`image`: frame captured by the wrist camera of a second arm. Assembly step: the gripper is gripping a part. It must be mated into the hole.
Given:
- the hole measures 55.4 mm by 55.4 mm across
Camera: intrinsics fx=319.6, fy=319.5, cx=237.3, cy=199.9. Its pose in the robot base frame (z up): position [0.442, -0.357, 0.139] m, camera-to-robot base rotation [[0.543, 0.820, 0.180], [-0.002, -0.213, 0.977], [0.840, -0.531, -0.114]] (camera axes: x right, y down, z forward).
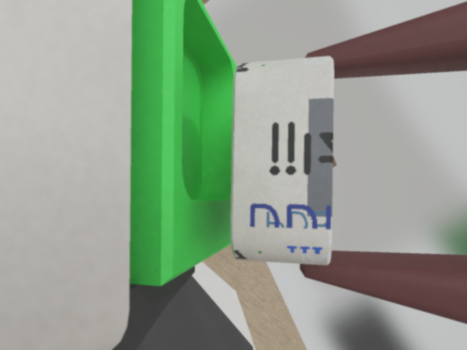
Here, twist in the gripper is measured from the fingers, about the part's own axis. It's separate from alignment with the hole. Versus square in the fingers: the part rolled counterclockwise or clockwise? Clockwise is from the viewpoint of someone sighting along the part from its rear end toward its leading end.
clockwise
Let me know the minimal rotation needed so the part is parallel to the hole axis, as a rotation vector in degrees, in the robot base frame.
[0, 0, 0]
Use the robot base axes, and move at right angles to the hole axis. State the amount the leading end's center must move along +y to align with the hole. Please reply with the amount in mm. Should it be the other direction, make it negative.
0
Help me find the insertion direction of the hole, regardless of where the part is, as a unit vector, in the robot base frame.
[-0.50, 0.22, -0.84]
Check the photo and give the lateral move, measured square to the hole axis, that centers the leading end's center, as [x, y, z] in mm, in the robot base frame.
[-15.3, -0.2, 9.1]
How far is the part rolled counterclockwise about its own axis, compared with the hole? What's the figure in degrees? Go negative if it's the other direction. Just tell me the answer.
-2
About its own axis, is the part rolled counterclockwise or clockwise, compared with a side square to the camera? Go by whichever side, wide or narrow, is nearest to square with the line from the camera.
clockwise
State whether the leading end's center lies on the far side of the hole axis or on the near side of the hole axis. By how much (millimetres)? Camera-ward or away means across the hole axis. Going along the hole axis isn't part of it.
1 mm to the far side
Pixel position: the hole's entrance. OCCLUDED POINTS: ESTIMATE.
[214, 116]
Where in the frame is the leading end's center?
[250, 170]
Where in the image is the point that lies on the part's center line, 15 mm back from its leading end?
[295, 169]
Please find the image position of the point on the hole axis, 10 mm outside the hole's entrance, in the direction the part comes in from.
[244, 115]
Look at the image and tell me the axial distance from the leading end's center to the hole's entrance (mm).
11
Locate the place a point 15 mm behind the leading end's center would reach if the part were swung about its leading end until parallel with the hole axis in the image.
[295, 169]
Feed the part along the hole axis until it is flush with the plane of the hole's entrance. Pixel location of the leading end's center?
[217, 170]
